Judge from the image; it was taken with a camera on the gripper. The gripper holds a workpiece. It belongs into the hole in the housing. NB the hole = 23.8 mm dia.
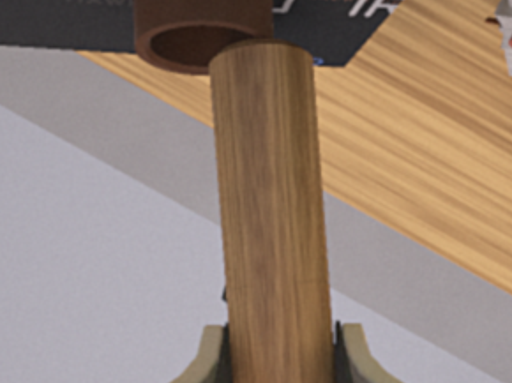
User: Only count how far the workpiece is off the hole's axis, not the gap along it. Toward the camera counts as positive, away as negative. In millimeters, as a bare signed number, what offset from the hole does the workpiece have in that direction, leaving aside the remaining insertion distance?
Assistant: -2

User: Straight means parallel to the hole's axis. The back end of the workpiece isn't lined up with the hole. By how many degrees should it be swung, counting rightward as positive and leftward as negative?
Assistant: -2°

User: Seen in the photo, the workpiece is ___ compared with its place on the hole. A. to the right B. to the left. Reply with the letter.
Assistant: A

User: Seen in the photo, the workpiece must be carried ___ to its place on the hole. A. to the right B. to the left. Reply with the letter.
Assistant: B
